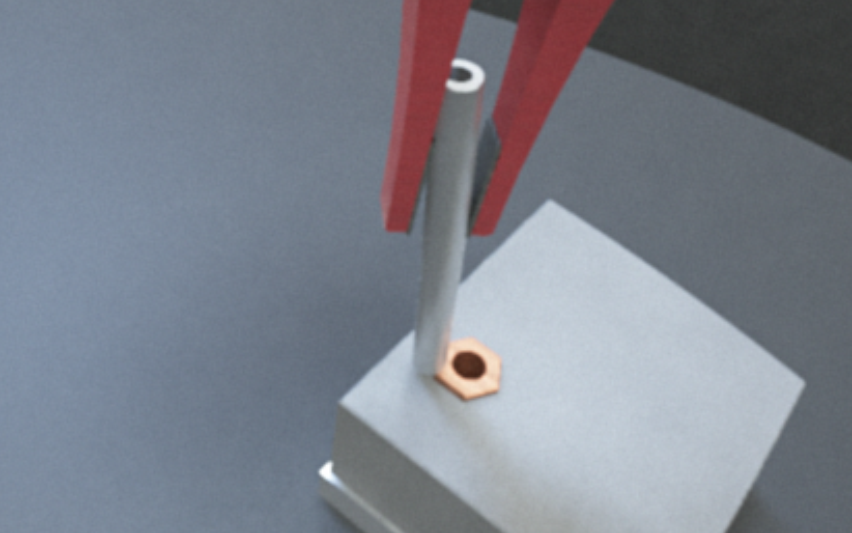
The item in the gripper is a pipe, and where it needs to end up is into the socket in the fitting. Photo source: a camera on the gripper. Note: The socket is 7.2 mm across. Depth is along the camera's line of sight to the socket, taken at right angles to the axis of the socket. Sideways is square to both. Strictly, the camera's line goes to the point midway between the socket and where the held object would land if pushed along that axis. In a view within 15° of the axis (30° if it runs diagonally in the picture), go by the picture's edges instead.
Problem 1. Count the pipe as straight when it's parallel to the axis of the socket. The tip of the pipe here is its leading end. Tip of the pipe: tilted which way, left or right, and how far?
4° to the right
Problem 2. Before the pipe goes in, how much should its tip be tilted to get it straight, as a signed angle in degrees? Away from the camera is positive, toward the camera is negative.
-2°
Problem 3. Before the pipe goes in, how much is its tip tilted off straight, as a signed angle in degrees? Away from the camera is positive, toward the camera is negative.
+2°
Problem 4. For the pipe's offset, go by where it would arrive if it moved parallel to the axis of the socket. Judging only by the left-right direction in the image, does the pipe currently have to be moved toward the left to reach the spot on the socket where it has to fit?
No
